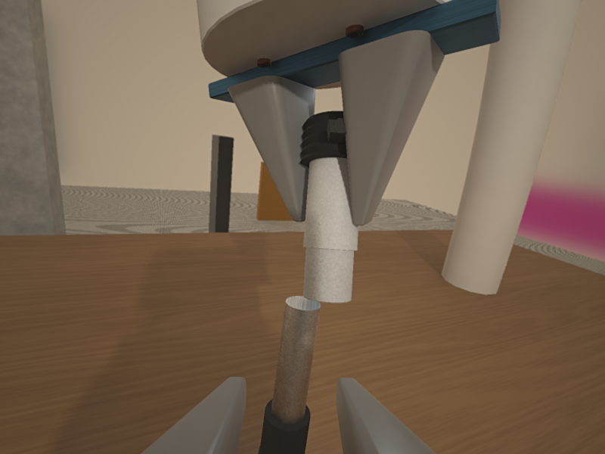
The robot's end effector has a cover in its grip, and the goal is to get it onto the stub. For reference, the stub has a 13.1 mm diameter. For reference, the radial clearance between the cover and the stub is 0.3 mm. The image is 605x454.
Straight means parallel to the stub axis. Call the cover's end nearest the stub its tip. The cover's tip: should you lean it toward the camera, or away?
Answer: away

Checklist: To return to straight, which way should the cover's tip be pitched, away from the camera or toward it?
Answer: The tip should be pitched 11° away from the camera.

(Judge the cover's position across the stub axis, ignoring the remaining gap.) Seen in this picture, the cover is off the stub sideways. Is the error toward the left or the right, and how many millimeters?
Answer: Toward the right, 8.4 mm

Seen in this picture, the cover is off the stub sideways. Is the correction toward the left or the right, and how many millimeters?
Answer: Toward the left, 8.4 mm

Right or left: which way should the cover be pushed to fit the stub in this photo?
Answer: It should be pushed to the left.

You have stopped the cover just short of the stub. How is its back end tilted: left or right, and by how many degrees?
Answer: Left, 5°

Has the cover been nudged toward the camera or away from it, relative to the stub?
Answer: Away from it
